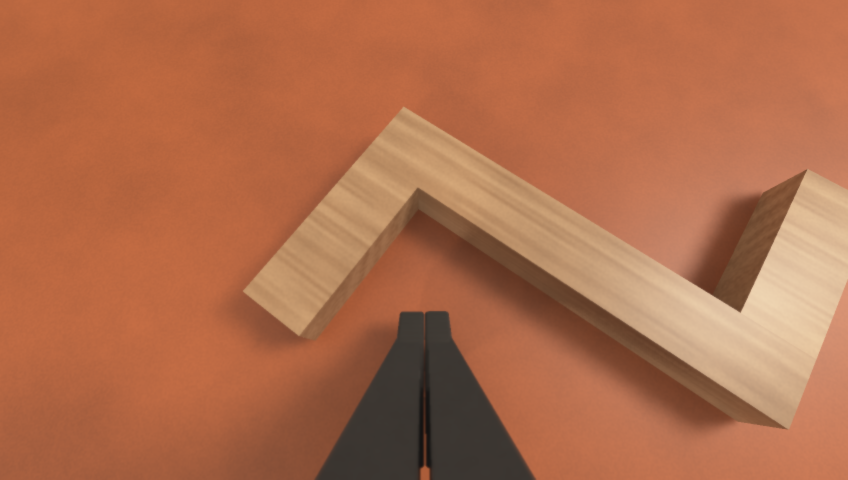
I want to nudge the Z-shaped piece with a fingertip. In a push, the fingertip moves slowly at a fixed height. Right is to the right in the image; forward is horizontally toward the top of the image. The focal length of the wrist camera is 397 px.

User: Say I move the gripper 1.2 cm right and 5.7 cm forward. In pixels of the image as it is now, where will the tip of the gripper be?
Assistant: [461, 159]

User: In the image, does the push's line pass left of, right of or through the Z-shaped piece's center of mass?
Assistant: Left of it

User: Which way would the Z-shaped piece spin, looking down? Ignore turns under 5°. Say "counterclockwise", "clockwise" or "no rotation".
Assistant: clockwise

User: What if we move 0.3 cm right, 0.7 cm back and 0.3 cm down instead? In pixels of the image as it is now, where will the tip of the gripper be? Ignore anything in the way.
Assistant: [434, 371]

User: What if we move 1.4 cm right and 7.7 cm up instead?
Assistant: [570, 284]
